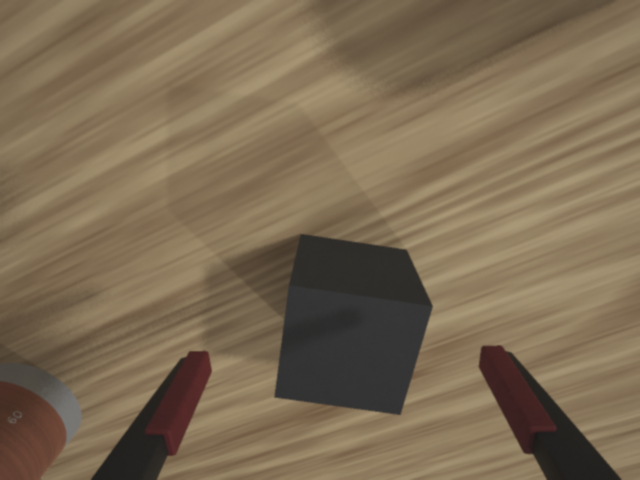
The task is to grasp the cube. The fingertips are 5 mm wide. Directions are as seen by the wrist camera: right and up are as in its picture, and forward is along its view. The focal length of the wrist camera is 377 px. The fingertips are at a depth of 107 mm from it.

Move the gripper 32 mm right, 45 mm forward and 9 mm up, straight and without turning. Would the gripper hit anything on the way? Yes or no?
Yes

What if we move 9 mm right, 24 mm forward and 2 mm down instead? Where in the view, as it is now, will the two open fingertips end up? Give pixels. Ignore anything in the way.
(255, 345) and (475, 341)

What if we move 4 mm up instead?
(210, 347) and (479, 342)

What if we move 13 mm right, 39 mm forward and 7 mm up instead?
(273, 311) and (470, 306)

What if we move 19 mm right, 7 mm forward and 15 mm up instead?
(277, 305) and (530, 299)

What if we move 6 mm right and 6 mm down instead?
(232, 380) and (501, 376)

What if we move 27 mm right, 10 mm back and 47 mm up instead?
(301, 193) and (600, 181)

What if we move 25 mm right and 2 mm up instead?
(296, 352) and (567, 348)
